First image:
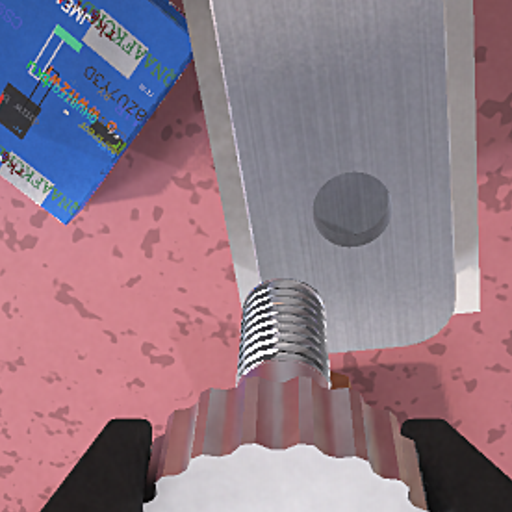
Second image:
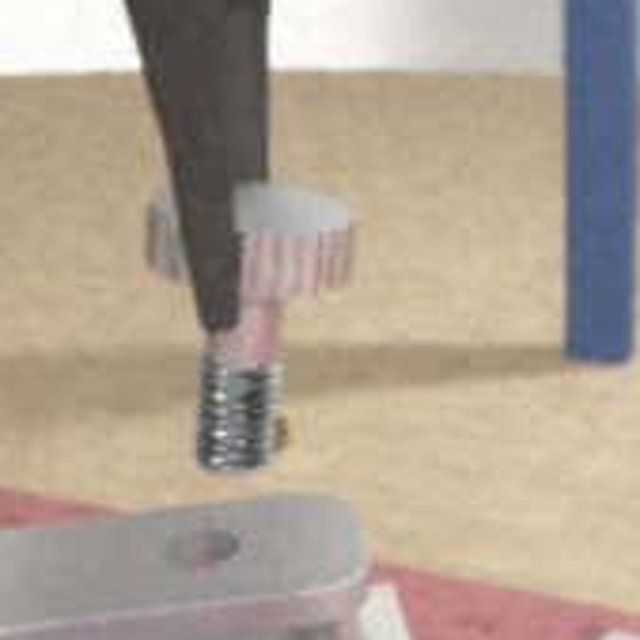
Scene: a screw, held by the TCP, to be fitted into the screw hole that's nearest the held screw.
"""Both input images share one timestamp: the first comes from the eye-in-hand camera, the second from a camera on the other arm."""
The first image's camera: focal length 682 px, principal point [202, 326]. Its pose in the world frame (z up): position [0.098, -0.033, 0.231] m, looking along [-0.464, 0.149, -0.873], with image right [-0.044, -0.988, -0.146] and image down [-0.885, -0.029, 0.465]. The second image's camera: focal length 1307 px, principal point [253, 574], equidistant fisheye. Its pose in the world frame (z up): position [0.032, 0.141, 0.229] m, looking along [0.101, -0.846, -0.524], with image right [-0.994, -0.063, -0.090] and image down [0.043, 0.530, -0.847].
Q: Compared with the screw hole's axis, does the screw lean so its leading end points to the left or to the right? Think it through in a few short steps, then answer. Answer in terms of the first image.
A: Leading end at [283, 310]
30 mm back along its center line: [281, 474]
If it were straight, that would be at [271, 437]
The difference has a component of 8.1 px to the right
At about 9.44 px/mm, that's 8.1 / 9.44 = 0.9 mm
Its rear end leans asin(0.9 / 30) = 2° that way, so its leading end points to the left
Answer: Left

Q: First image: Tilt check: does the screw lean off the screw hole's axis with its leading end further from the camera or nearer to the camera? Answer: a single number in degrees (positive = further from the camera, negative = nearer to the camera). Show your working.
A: Leading end at [283, 310]
30 mm back along its center line: [281, 474]
If it were straight, that would be at [271, 437]
The difference has a component of 39.3 px further from the camera
At about 7.51 px/mm, that's 39.3 / 7.51 = 5.2 mm
Its rear end leans asin(5.2 / 30) = 10° that way, so its leading end points nearer to the camera
Answer: -10

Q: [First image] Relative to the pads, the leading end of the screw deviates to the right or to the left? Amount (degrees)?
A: Right, 6 degrees

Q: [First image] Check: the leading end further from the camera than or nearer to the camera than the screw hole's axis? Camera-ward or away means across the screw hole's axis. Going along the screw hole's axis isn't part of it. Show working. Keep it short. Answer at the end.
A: The first image: leading end at [283, 310], screw hole at [352, 210]
The second image: leading end at [231, 460], screw hole at [200, 548]
Let g be the gap along the axis, d the offset away from the first image's camera, and s the offset to the right in the first image
s ≈ -10.4 mm
In the first image it looks 12.2 mm out along the axis: 0.32 g + 0.94 d + 0.14 s = 12.2
In the second image it looks 12.3 mm out along the axis: 0.86 g - 0.06 d + 0.5 s = 12.3
Solving: g = 20.9 mm, d = 7.4 mm
Answer: Further

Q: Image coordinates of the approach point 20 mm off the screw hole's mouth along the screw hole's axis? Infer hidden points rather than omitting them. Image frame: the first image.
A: [358, 257]

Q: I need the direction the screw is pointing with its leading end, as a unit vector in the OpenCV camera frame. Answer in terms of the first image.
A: [0.10, -0.61, 0.78]

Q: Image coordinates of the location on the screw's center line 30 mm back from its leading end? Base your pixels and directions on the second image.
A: [248, 265]

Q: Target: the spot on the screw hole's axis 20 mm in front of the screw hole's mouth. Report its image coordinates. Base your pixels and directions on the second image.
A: [185, 438]

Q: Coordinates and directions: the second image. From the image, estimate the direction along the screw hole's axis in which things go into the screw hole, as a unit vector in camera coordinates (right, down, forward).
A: [0.09, 0.85, 0.52]

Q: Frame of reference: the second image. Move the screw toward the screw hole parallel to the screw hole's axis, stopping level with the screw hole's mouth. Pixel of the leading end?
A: [244, 579]

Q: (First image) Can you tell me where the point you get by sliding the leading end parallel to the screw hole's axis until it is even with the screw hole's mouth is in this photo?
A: [288, 255]

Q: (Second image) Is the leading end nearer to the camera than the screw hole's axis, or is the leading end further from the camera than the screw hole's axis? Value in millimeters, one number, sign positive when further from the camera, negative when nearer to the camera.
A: -11.1

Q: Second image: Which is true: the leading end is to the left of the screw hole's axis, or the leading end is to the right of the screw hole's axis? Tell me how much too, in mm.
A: Right, 6.5 mm
